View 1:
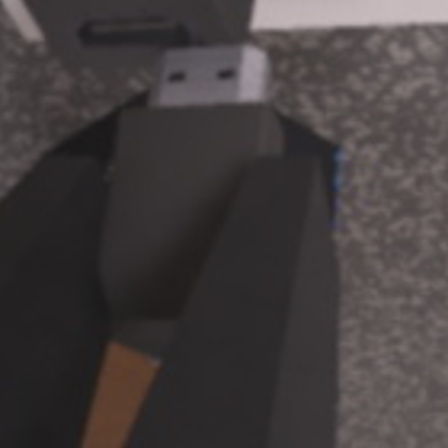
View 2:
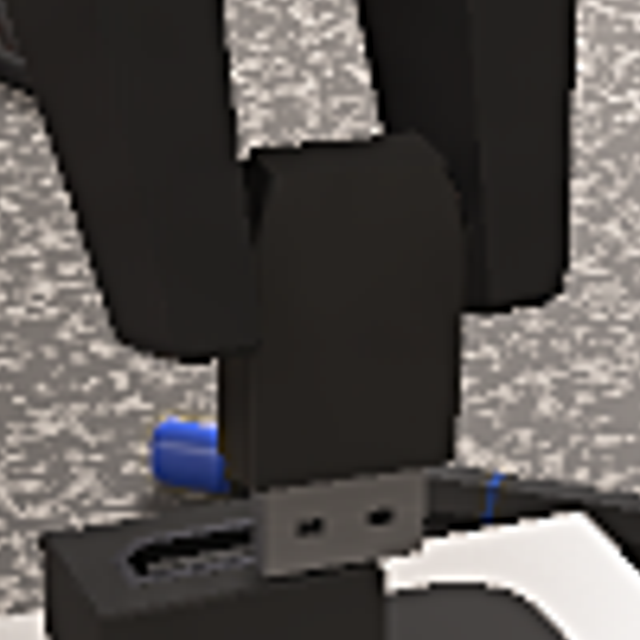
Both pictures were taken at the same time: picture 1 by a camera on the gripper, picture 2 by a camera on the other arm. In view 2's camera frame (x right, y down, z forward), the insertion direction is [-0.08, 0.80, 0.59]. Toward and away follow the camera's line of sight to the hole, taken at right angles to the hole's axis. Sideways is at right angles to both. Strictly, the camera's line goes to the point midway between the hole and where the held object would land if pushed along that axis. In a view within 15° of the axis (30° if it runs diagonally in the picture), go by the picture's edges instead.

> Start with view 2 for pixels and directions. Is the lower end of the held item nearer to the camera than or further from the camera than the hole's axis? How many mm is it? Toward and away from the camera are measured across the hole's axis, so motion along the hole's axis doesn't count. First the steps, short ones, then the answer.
View 2: tip at (334, 554), hole at (212, 548)
View 1: tip at (211, 56), hole at (131, 31)
Let g be the gap along the axis, d the offset away from view 2's camera, and s the offset to the right in view 2
s ≈ 10.1 mm
In view 2 it looks -0.6 mm out along the axis: 0.87 g + 0.48 d - 0.01 s = -0.6
In view 1 it looks 0.6 mm out along the axis: 0.82 g - 0.57 d - 0.07 s = 0.6
Solving: g = 0.4 mm, d = -1.7 mm
So: nearer, 1.7 mm
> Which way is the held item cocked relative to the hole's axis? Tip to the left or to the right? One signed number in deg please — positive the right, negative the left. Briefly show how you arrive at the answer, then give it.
Tip at (334, 554)
30 mm back along its center line: (345, 216)
If it were straight, that would be at (331, 213)
The difference has a component of 13.5 px to the right
At about 13.02 px/mm, that's 13.5 / 13.02 = 1.0 mm
Its tail end leans asin(1.0 / 30) = 2° that way, so its tip points to the left
So: -2
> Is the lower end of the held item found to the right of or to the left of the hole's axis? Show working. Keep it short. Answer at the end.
Tip at (334, 554), hole at (212, 548)
Gap along the axis ≈ 0.4 mm
Pushed straight in, it lands at (334, 558)
Its miss has a component of 121.7 px to the right
Scale that way ≈ 12.1 px/mm
Offset = 121.7 / 12.1 = 10.1 mm
So: right
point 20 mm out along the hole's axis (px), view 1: (99, 177)
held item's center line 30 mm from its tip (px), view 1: (182, 286)
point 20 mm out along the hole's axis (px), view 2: (204, 326)
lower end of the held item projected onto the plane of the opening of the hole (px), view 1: (211, 54)
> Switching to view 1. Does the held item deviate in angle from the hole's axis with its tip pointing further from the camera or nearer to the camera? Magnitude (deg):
nearer, 1°
